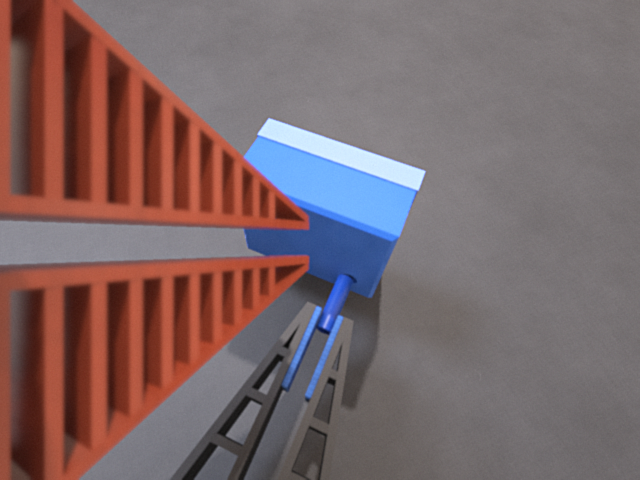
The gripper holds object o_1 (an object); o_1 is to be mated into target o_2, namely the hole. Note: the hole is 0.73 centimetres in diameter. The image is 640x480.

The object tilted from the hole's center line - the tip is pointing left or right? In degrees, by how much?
0 degrees

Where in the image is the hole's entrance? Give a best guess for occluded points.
(349, 278)

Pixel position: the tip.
(345, 279)

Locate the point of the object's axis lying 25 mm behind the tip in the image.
(323, 330)

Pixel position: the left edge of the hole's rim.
(341, 275)

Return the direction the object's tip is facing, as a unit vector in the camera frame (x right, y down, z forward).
[0.40, -0.78, 0.48]

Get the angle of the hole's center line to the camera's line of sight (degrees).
64 degrees

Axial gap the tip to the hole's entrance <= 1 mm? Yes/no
yes

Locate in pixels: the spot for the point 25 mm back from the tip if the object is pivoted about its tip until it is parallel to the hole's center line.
(323, 330)

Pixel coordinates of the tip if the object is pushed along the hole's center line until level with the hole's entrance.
(345, 278)

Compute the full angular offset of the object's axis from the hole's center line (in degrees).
0 degrees
